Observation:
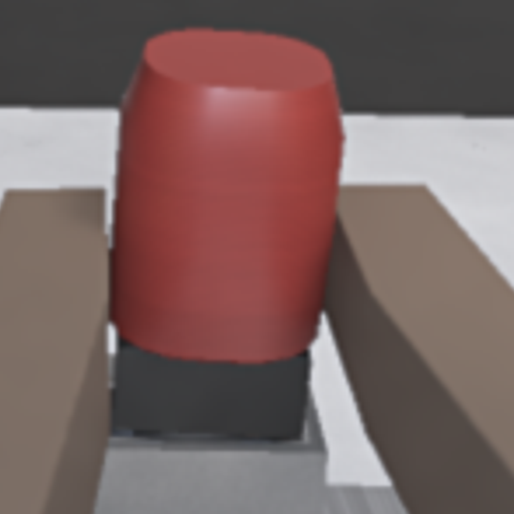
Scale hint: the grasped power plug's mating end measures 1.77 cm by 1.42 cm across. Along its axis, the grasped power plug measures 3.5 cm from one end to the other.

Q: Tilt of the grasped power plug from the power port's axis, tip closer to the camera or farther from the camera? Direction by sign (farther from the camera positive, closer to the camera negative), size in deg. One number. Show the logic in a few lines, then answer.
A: Tip at (203, 394)
30 mm back along its center line: (232, 107)
If it were straight, that would be at (217, 101)
The difference has a component of 5.4 px closer to the camera
At about 3.5 px/mm, that's 5.4 / 3.5 = 1.5 mm
Its rear end leans asin(1.5 / 30) = 3° that way, so its tip points farther from the camera
So: 3
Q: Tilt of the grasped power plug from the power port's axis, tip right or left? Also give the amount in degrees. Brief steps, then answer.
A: Tip at (203, 394)
30 mm back along its center line: (232, 107)
If it were straight, that would be at (217, 101)
The difference has a component of 15.3 px right
At about 11.15 px/mm, that's 15.3 / 11.15 = 1.4 mm
Its rear end leans asin(1.4 / 30) = 3° that way, so its tip points left
So: Left, 3°
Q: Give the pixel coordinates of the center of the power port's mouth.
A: (201, 400)
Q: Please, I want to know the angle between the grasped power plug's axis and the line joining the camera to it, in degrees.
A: 58°
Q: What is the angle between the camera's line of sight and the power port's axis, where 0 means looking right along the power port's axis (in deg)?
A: 61°
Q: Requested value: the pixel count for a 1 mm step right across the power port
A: 10.2
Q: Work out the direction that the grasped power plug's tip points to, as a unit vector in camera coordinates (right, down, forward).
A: [-0.06, 0.91, 0.40]
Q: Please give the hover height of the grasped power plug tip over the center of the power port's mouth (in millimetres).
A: 1.8 mm
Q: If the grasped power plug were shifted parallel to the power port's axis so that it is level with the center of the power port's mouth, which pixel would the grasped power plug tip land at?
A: (202, 410)
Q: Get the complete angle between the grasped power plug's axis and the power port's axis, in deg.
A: 4°
